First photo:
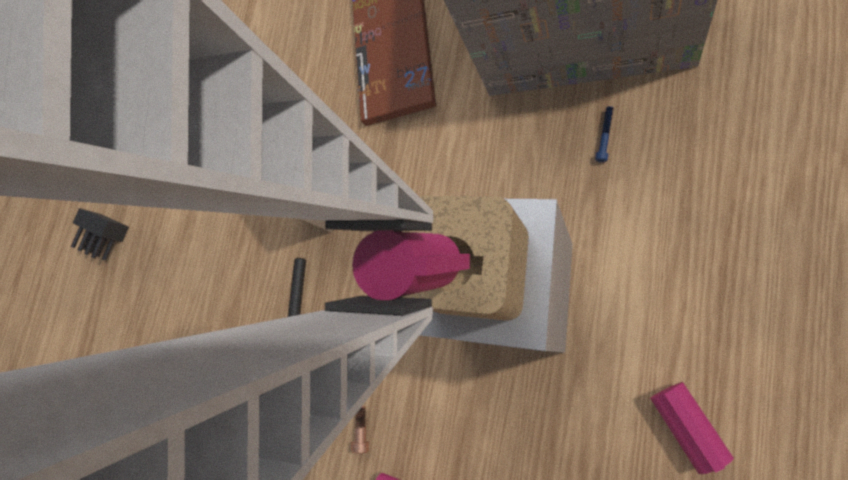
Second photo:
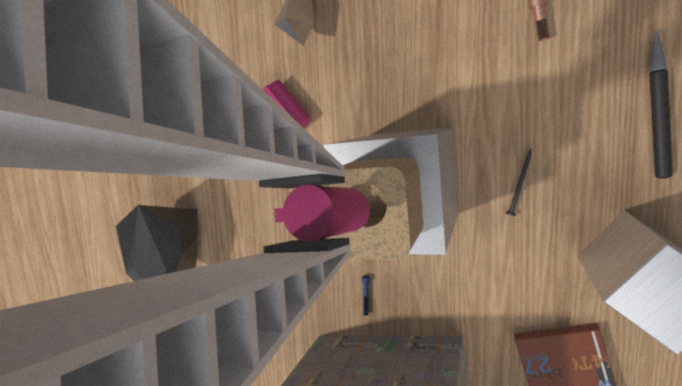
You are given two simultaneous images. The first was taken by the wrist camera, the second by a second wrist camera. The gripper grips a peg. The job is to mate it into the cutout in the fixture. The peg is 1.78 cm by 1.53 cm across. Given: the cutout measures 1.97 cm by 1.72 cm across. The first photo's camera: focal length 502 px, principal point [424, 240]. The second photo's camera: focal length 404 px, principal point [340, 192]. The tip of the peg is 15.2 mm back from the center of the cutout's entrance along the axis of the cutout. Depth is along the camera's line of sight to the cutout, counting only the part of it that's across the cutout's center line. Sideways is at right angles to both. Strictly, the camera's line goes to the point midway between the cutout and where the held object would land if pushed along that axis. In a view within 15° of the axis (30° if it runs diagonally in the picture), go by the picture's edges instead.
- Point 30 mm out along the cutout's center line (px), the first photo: [412, 243]
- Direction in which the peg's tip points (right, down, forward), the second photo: [0.36, 0.01, 0.93]
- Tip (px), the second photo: [348, 209]
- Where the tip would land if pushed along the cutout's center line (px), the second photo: [361, 200]
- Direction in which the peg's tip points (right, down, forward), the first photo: [0.36, 0.01, 0.93]
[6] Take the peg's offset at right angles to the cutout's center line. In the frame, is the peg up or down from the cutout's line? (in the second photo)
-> It's up from the line in the frame.
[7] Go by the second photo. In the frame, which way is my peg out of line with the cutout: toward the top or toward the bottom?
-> top
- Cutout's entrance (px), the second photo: [364, 205]
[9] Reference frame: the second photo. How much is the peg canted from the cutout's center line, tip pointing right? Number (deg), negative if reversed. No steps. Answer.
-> 1
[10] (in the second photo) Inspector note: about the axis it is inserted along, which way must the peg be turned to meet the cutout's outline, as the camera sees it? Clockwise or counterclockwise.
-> clockwise
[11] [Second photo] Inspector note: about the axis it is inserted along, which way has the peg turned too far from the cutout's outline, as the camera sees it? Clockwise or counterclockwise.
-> counterclockwise
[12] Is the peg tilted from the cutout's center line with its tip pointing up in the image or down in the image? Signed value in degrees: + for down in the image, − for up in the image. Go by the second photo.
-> 12
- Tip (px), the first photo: [434, 260]
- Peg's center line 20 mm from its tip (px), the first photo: [406, 263]
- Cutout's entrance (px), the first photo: [447, 263]
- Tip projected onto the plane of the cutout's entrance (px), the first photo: [450, 269]
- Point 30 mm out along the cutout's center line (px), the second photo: [336, 226]
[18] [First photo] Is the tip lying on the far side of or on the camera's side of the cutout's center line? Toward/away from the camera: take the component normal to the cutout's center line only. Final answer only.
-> Camera's side
